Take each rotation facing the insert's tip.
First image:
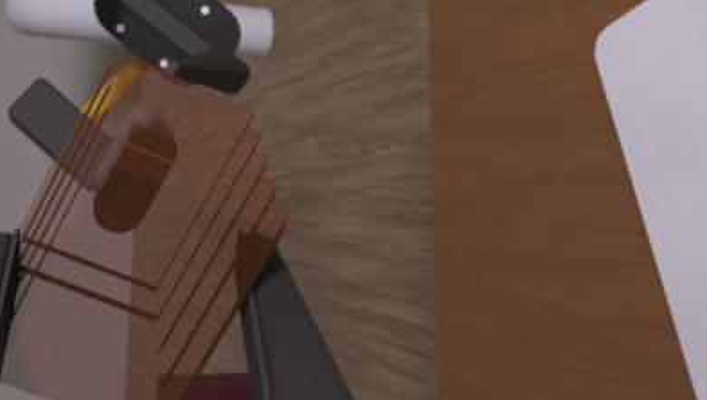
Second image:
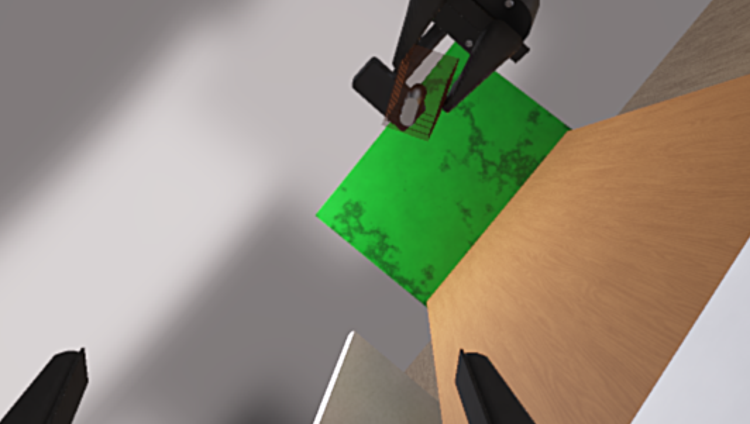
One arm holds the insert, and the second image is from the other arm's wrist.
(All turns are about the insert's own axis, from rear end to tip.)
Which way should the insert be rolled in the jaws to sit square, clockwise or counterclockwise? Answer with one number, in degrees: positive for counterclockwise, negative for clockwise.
-24.3
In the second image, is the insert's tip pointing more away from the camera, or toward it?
Toward
